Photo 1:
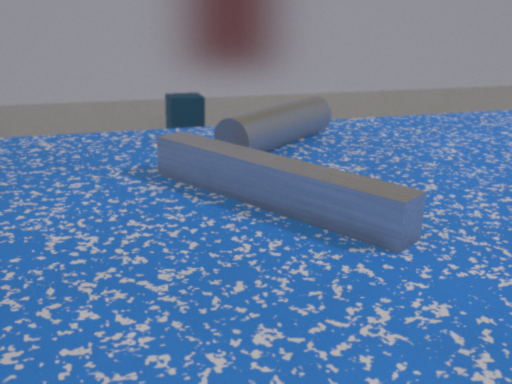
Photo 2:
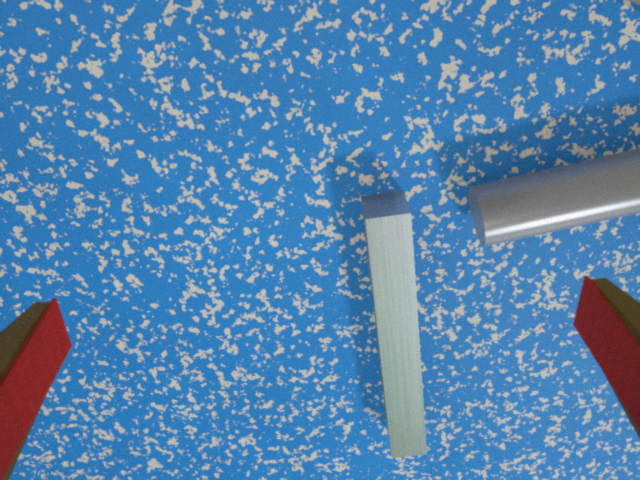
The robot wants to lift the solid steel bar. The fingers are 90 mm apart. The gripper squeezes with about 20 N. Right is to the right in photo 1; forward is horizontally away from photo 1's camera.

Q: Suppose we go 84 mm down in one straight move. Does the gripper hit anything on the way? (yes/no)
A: no
